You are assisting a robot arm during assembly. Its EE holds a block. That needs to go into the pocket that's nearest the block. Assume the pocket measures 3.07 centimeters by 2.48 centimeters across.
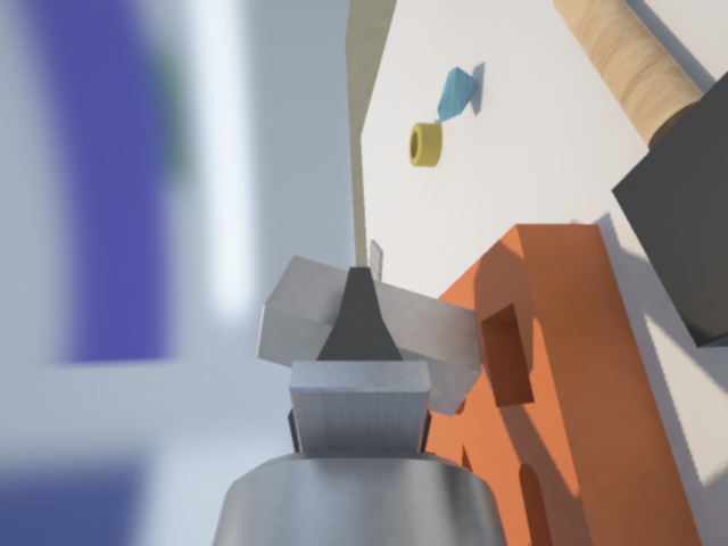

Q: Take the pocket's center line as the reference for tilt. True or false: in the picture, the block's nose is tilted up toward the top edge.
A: False
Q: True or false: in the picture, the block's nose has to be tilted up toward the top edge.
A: True
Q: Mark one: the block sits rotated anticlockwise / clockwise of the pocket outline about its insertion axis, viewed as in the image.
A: anticlockwise
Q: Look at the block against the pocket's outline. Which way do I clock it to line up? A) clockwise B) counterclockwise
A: A
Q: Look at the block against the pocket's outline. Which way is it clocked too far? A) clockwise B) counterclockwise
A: B
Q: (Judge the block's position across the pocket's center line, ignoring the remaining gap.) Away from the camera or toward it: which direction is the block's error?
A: Away from the camera.
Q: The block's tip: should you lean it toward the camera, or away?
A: away
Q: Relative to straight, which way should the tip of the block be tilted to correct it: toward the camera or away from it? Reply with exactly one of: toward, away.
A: away
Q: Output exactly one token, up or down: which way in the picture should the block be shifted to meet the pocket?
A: up
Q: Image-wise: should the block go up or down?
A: Up
